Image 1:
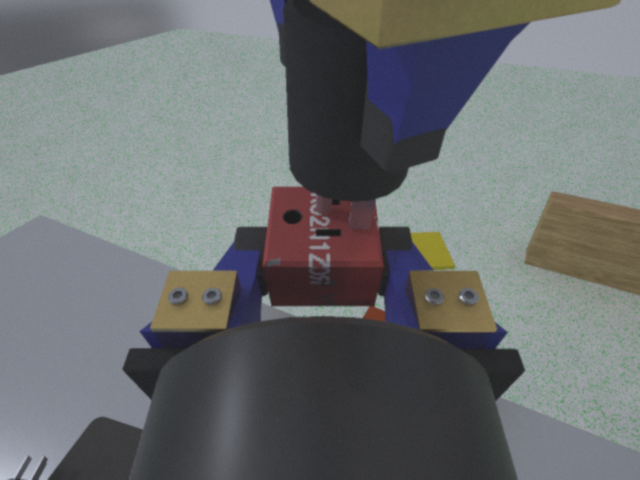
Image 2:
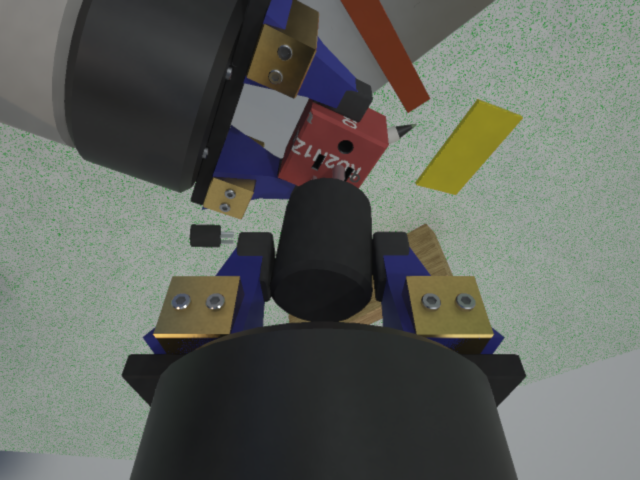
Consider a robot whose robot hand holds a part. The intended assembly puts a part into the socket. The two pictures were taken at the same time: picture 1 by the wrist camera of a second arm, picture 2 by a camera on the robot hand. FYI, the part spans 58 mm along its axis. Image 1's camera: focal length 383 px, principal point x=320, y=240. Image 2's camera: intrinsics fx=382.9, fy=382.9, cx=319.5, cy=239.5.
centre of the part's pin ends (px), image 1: x=342, y=211
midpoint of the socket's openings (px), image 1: x=311, y=216
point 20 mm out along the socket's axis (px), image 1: x=309, y=166
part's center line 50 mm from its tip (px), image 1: x=361, y=46
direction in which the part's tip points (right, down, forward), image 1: [-0.03, 0.63, 0.78]
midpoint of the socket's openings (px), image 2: x=338, y=158
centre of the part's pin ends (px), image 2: x=331, y=179
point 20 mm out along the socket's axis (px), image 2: x=336, y=190
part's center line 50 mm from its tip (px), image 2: x=321, y=276
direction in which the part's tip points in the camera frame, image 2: [0.08, -0.73, 0.68]
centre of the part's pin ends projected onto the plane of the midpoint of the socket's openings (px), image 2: x=331, y=178
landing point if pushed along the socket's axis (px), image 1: x=342, y=212
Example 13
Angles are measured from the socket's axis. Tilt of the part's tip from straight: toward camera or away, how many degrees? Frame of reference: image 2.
Toward, 2°
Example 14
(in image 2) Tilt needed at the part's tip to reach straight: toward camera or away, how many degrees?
Away, 2°
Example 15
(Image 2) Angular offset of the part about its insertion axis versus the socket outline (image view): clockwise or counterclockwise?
clockwise
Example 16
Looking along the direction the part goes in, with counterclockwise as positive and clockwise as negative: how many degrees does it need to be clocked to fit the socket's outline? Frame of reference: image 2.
3°
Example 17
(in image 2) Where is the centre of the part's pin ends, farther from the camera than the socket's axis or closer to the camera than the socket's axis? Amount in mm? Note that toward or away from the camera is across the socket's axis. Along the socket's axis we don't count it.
farther, 9 mm
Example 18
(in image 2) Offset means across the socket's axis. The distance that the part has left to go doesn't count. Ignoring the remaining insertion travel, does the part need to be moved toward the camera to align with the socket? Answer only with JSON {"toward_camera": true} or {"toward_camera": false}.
{"toward_camera": true}
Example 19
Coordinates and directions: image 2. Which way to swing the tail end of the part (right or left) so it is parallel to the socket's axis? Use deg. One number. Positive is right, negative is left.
0
